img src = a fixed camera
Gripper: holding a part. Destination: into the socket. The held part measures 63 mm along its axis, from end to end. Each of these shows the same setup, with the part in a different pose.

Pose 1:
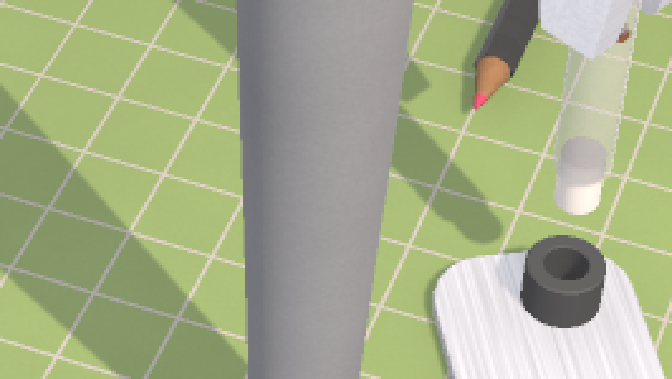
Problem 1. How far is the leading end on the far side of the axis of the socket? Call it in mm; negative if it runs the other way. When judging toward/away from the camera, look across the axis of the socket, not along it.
0.0

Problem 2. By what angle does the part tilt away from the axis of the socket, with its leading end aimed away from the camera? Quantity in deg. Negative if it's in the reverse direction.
0
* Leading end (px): (576, 199)
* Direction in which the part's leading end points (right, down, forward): [-0.05, 0.71, 0.71]

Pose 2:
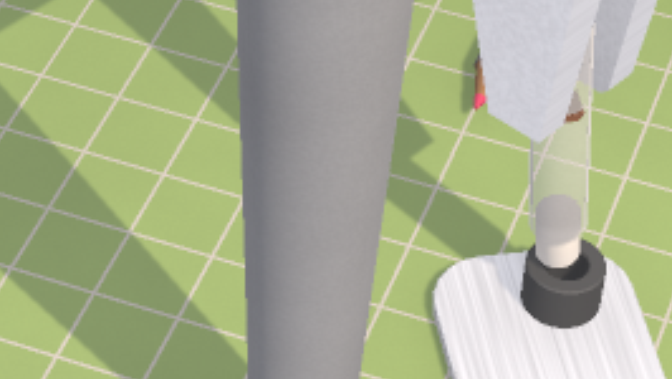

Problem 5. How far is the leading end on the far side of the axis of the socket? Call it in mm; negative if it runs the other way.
0.3

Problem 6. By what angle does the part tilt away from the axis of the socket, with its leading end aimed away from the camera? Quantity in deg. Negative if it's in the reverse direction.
6
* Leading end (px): (557, 251)
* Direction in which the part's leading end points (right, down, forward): [0.05, 0.63, 0.77]

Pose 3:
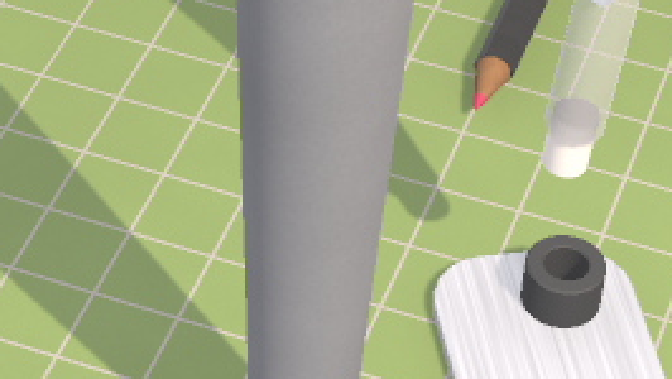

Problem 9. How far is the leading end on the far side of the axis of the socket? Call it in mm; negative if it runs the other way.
-4.5

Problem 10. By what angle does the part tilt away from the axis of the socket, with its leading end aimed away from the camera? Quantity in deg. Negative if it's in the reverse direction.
-4
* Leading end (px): (563, 163)
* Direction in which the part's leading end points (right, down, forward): [-0.14, 0.74, 0.66]

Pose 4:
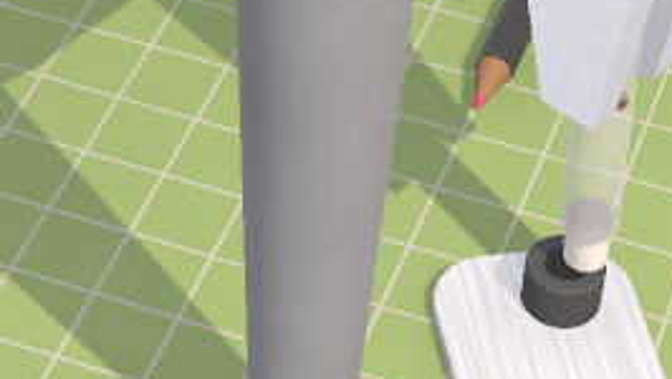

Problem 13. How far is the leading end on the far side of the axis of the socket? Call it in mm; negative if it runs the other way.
0.8

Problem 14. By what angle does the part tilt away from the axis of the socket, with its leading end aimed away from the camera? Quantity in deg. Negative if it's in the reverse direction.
1
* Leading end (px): (585, 256)
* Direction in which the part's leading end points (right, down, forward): [0.00, 0.70, 0.72]

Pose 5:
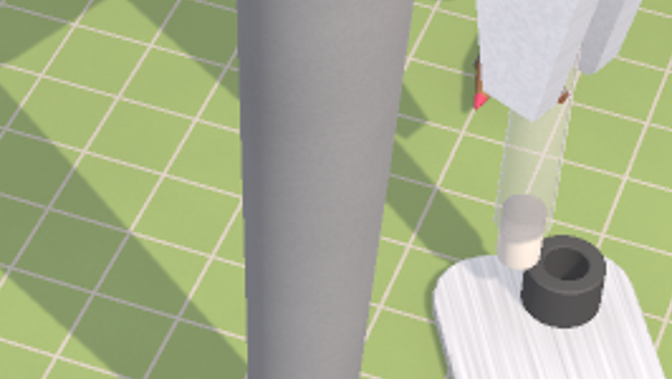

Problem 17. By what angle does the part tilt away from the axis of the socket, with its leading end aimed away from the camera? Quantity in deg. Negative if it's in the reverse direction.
-1
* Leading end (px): (517, 254)
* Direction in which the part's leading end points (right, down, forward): [-0.06, 0.72, 0.69]

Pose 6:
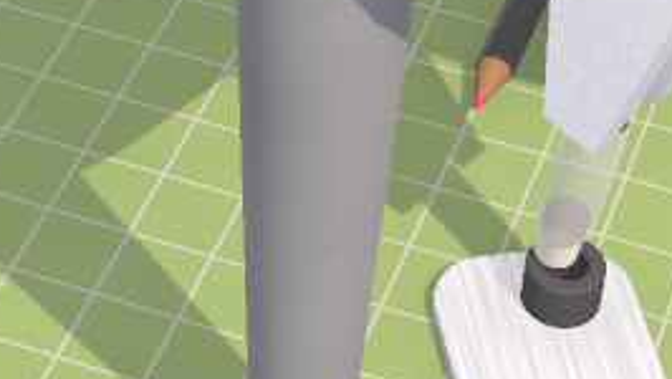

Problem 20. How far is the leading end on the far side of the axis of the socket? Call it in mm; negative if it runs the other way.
1.6

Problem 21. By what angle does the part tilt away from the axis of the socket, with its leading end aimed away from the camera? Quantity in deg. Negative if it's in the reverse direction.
7
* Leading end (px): (555, 251)
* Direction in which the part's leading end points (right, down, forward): [-0.13, 0.60, 0.79]

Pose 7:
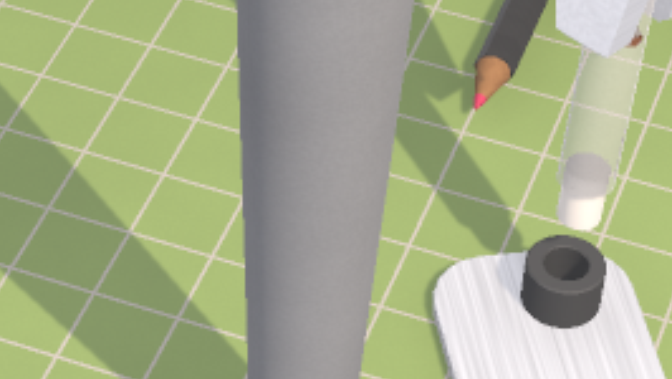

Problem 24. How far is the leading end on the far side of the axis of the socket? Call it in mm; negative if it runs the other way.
1.3

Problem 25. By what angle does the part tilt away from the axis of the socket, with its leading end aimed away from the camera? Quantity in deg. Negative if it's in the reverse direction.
-6
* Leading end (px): (578, 216)
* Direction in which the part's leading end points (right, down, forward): [-0.10, 0.77, 0.63]

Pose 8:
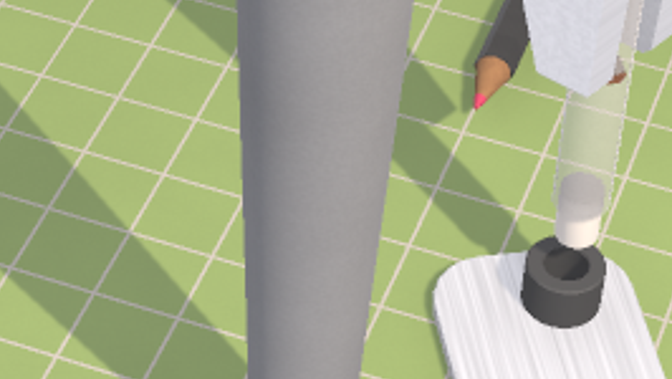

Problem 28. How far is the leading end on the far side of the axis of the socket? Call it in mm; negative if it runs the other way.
1.3

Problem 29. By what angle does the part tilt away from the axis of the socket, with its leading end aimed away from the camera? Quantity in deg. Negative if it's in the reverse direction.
1
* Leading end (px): (576, 233)
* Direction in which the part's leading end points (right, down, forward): [-0.03, 0.70, 0.71]
